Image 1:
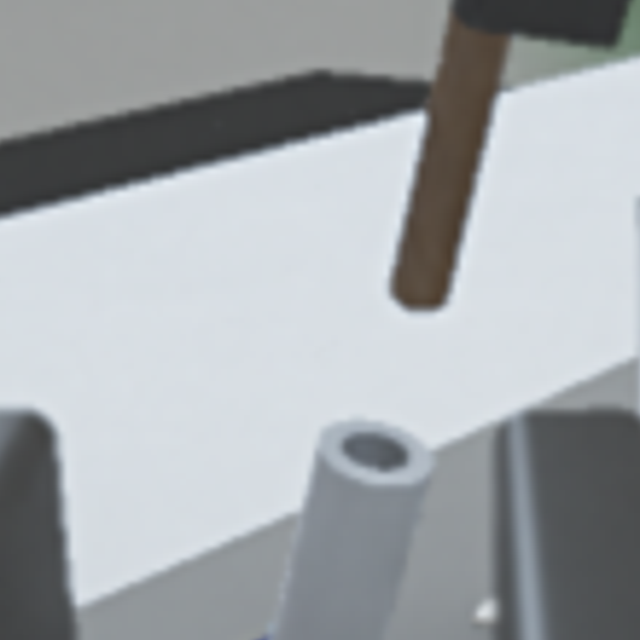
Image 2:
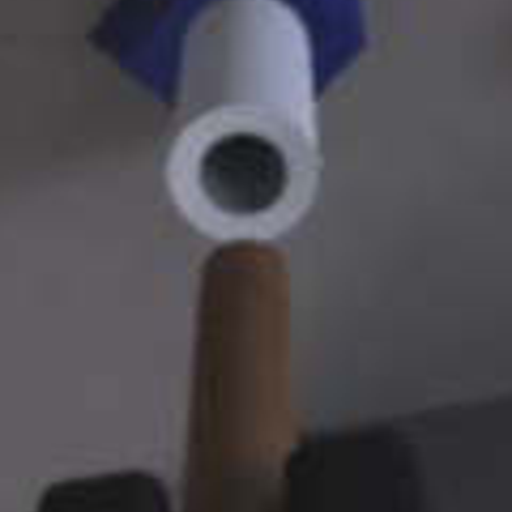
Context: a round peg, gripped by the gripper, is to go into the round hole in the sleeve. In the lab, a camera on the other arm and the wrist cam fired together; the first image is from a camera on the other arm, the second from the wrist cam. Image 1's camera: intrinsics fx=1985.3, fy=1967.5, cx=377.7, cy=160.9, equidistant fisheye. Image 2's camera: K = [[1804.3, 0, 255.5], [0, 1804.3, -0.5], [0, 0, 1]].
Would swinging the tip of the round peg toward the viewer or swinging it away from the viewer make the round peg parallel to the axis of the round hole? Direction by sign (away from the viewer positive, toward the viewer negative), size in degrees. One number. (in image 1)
0
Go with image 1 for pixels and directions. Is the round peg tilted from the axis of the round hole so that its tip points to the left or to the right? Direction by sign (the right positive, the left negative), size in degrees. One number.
+1
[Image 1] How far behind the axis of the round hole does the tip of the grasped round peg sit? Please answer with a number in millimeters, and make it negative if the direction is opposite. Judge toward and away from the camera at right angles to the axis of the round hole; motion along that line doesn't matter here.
+0.4
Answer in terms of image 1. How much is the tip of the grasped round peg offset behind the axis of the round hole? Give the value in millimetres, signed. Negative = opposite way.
+0.4
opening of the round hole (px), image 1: (375, 451)
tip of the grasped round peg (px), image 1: (416, 303)
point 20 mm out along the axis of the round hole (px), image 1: (409, 317)
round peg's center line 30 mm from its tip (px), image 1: (468, 81)
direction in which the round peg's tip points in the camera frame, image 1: [-0.19, 0.89, 0.40]
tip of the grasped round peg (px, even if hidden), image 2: (245, 274)
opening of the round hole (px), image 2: (243, 174)
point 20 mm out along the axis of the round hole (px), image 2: (241, 261)
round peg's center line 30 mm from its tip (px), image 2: (239, 449)
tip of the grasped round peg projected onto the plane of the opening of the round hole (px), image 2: (246, 178)
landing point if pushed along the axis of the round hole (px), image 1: (378, 450)
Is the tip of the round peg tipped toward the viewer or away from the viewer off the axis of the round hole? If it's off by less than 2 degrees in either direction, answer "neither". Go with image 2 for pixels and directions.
neither
